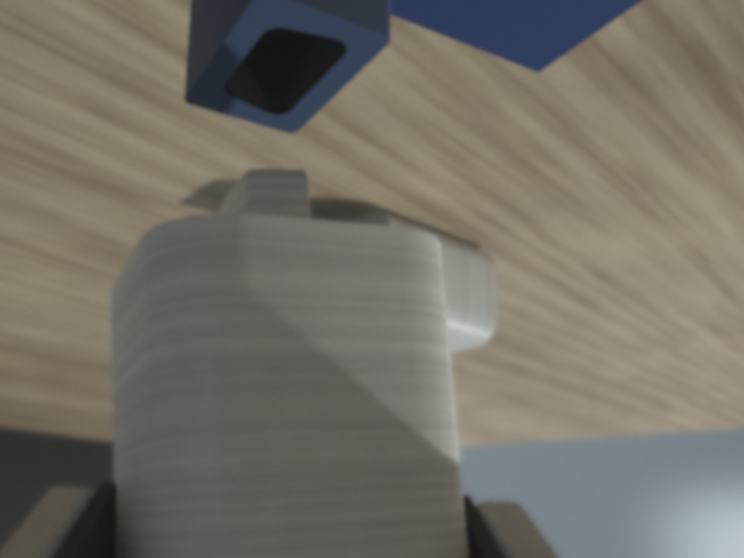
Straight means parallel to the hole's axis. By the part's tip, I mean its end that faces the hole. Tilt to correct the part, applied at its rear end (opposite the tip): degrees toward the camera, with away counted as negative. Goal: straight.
3°

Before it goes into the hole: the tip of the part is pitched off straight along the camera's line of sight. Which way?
Toward the lens

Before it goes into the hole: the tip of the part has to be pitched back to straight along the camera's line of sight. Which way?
Away from the lens

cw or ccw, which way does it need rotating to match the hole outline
cw

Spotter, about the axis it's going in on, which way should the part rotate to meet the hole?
Clockwise

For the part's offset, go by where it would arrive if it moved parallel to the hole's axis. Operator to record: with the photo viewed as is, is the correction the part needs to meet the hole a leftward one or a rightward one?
Rightward

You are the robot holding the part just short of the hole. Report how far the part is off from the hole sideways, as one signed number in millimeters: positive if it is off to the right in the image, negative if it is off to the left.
-1.6 mm

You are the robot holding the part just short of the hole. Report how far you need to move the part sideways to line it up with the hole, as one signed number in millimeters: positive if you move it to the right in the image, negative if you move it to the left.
+1.6 mm

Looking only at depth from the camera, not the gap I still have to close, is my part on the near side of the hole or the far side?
It's on the far side.

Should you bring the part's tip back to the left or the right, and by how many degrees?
The right, 5°

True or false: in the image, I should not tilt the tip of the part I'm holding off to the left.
True
